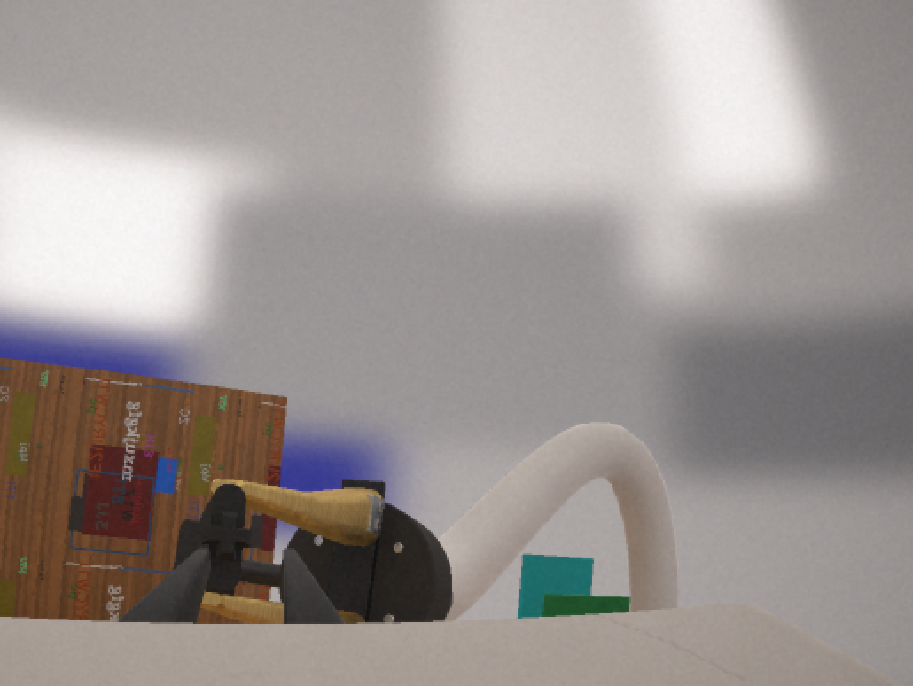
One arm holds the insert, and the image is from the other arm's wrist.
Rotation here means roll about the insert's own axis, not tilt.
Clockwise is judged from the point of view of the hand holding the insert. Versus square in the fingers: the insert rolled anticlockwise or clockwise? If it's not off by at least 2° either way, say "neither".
Clockwise
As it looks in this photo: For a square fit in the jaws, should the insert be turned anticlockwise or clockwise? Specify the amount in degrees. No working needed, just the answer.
4° clockwise
